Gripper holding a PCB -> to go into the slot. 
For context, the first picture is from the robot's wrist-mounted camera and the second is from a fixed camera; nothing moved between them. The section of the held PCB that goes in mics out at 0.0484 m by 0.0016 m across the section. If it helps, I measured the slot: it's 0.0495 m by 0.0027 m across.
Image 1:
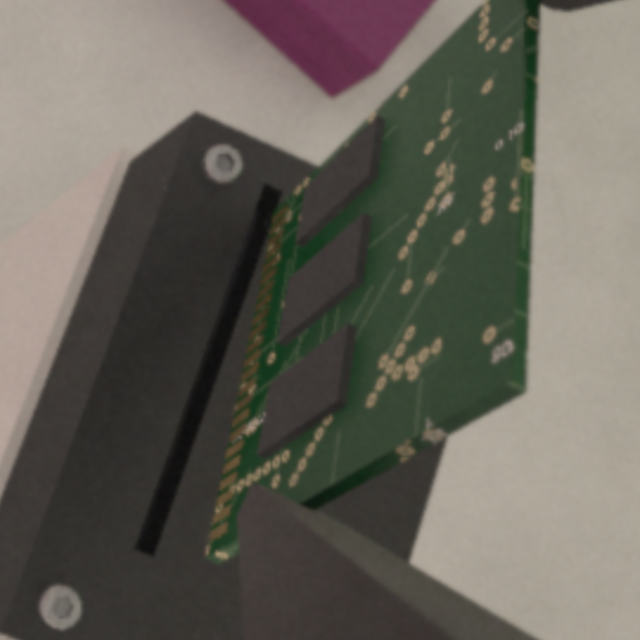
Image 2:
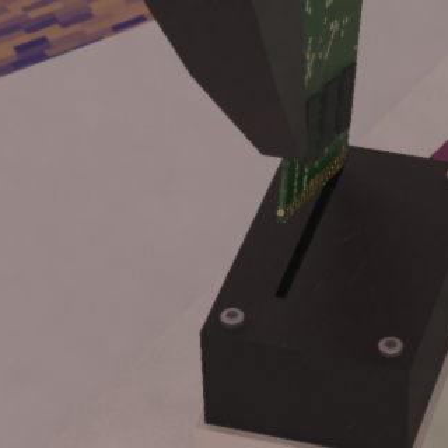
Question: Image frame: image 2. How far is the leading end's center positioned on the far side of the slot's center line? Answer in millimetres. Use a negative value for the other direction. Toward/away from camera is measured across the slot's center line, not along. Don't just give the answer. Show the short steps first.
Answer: Image 2: leading end at (312, 192), slot at (311, 226)
Image 1: leading end at (248, 370), slot at (211, 364)
Let g be the gap along the axis, d the offset away from image 2's camera, and s the offset to the right in image 2
s ≈ 0.3 mm
In image 2 it looks 7.2 mm out along the axis: 0.77 g + 0.64 d = 7.2
In image 1 it looks 1.5 mm across the axis (down is positive): -0.96 d + 0.29 s = 1.5
Solving: g = 10.6 mm, d = -1.5 mm
Final answer: -1.5

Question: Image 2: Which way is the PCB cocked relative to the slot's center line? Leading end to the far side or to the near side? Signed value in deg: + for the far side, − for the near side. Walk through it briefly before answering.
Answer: If it were straight, the PCB would be seen about 51° from end-on
It's seen about 72° from end-on
Its rear end leans 72 - 51 = 21° to the far side, so its leading end points to the near side
Final answer: -21

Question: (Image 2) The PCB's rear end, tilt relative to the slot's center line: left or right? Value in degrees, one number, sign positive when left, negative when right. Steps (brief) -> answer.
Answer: Leading end at (312, 192)
30 mm back along its center line: (325, 55)
If it were straight, that would be at (311, 78)
The difference has a component of 14.3 px right
At about 4.79 px/mm, that's 14.3 / 4.79 = 3.0 mm
Its rear end leans asin(3.0 / 30) = 6° that way, so its leading end points left
Final answer: -6

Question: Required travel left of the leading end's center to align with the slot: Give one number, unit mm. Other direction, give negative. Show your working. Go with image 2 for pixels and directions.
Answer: Leading end at (312, 192), slot at (311, 226)
Gap along the axis ≈ 10.6 mm
Pushed straight in, it lands at (313, 230)
Its miss has a component of 1.3 px right
Scale that way ≈ 4.56 px/mm
Offset = 1.3 / 4.56 = 0.3 mm
Final answer: 0.3

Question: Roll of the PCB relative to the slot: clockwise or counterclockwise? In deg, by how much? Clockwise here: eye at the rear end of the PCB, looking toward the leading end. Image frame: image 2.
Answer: Clockwise, 1°
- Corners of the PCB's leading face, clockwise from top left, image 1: (272, 214), (284, 219), (218, 560), (205, 554)
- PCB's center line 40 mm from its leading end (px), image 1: (480, 182)
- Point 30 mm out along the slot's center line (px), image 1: (328, 341)
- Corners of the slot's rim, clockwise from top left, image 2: (336, 157), (347, 159), (285, 299), (273, 296)
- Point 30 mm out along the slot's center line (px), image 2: (310, 115)
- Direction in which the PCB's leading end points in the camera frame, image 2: [-0.08, 0.90, 0.43]
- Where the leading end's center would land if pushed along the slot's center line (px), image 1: (212, 376)
